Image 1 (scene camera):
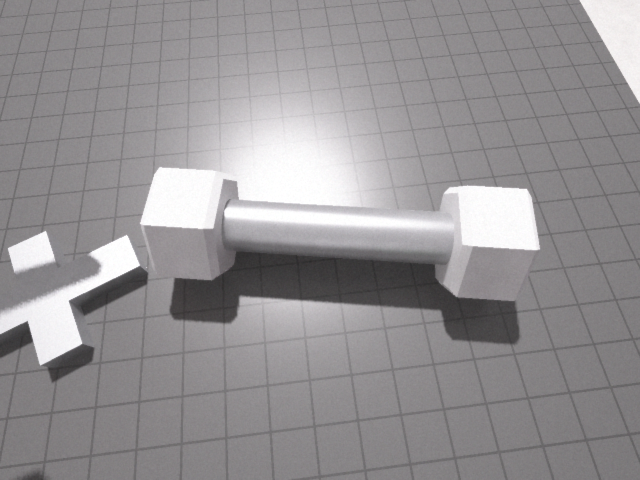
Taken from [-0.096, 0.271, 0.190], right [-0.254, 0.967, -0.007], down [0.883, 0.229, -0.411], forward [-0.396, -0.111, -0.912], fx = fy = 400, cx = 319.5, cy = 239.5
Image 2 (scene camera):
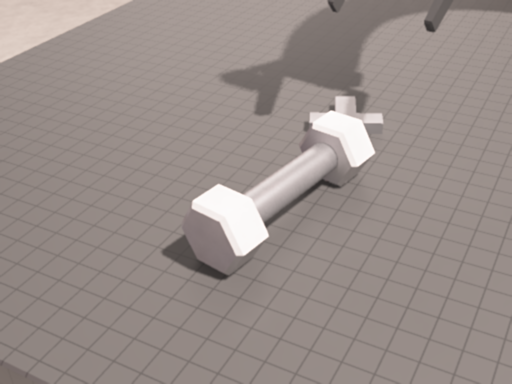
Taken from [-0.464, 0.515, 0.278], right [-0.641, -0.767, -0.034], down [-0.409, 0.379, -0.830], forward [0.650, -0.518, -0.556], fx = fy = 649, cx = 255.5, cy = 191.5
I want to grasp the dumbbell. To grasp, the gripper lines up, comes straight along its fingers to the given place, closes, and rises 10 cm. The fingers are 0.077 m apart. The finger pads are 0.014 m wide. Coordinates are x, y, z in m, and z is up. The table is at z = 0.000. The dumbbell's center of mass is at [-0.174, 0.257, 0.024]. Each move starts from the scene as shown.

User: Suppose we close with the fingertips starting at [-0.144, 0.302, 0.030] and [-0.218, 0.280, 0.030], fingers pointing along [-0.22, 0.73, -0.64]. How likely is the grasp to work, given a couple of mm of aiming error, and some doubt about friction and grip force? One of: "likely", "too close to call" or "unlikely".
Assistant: too close to call

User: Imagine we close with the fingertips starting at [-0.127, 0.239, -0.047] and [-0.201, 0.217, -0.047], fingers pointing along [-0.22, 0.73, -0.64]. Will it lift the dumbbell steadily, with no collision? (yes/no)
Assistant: no

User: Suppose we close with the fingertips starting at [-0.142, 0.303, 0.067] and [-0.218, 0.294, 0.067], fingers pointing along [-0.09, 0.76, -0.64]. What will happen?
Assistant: The fingers miss it, and close on air.

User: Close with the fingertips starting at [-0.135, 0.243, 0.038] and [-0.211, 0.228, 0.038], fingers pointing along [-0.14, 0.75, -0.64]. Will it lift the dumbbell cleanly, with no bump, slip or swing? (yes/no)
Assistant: no

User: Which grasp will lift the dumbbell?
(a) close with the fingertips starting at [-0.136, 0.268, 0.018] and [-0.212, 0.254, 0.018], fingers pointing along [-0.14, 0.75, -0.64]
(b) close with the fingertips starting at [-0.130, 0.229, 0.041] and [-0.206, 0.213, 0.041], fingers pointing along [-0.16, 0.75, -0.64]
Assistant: (a)

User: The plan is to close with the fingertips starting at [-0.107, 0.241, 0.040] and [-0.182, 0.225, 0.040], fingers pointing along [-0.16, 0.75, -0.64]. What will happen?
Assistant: The fingers miss it, and close on air.

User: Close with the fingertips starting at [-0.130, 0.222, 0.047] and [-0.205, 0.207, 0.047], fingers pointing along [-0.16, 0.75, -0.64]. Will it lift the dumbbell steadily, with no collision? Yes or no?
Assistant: No

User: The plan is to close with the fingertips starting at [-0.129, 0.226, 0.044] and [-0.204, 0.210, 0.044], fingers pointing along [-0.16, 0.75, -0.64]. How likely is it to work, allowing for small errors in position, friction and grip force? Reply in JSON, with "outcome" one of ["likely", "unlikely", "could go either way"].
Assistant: {"outcome": "unlikely"}

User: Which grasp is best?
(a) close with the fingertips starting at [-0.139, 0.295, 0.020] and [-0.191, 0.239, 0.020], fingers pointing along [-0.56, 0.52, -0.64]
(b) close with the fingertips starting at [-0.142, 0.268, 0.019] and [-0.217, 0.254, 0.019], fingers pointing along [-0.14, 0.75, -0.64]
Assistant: (b)

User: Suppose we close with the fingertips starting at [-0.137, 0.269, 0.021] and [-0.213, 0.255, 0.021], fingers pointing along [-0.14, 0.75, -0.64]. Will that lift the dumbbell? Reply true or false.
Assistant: true
